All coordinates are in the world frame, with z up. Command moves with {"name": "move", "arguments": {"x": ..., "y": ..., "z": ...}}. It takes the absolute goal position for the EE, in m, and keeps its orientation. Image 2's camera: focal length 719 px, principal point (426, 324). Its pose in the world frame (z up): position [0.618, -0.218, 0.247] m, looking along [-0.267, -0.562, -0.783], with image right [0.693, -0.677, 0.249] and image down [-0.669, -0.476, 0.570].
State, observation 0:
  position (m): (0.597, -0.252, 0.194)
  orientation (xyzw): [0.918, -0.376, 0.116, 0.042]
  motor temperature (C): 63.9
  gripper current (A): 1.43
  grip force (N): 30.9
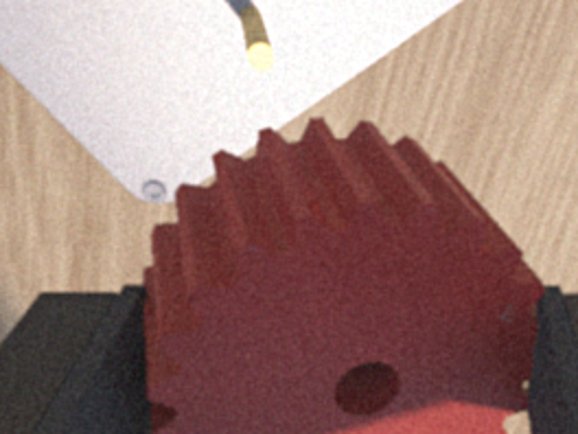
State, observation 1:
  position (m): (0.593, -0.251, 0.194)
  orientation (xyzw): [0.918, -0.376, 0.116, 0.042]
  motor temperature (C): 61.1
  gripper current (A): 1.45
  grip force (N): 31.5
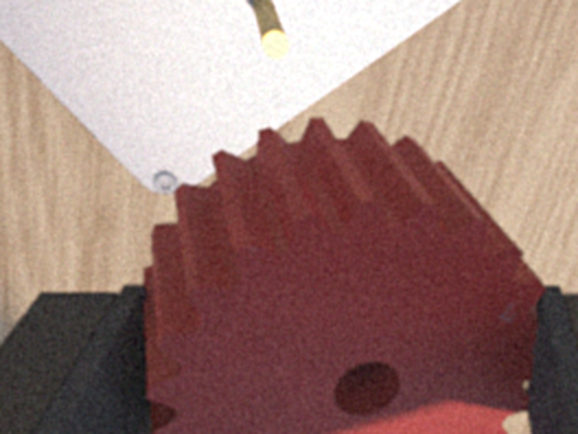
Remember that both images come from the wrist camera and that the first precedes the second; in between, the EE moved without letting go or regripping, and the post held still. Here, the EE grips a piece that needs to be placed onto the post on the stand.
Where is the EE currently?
(0.593, -0.251, 0.194)
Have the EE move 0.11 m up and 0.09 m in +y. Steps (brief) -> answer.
Now at (0.593, -0.251, 0.194)
Move by (0.000, 0.090, 0.110)
x: 0.593 + 0.000 = 0.593
y: -0.251 + 0.090 = -0.161
z: 0.194 + 0.110 = 0.304
So: {"name": "move", "arguments": {"x": 0.593, "y": -0.161, "z": 0.304}}
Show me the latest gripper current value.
1.45 A
